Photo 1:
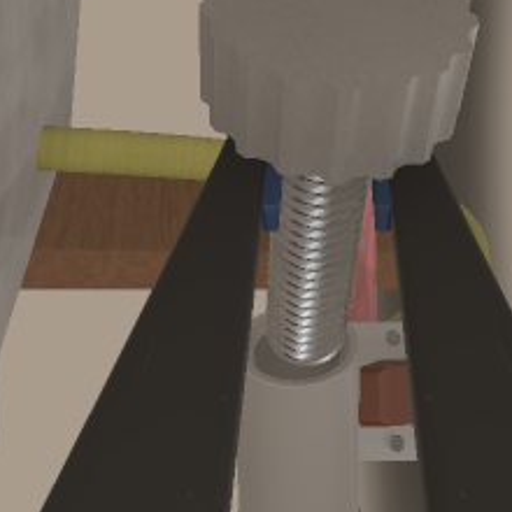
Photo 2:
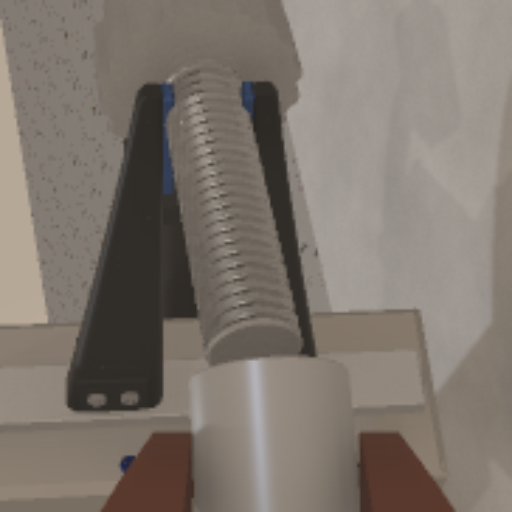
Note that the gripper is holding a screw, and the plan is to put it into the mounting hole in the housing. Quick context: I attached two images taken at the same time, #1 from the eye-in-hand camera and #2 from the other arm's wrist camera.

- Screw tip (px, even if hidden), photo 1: (305, 329)
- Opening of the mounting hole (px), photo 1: (297, 342)
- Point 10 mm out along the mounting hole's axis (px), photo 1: (296, 296)
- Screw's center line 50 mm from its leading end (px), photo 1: (325, 139)
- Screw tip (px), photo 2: (254, 352)
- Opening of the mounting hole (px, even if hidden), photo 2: (268, 375)
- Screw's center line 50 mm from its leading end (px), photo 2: (209, 130)
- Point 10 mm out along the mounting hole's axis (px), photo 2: (264, 313)
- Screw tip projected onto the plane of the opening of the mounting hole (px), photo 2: (256, 379)
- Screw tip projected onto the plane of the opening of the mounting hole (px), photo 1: (305, 349)
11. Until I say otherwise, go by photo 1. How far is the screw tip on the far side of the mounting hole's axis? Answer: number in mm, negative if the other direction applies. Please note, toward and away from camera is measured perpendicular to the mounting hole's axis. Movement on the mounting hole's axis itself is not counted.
-2.2
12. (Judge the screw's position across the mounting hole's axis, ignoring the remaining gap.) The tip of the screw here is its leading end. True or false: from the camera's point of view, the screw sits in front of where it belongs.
True
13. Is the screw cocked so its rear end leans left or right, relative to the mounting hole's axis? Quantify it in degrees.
Right, 4°
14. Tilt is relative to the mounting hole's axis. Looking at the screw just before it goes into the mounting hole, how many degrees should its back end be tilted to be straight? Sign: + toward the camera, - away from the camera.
-21°
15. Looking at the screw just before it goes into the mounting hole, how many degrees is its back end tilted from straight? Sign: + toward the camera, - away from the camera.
+21°
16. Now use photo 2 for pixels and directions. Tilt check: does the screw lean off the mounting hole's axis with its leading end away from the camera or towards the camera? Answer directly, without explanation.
Towards
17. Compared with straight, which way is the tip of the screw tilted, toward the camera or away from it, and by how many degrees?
Toward the camera, 21°
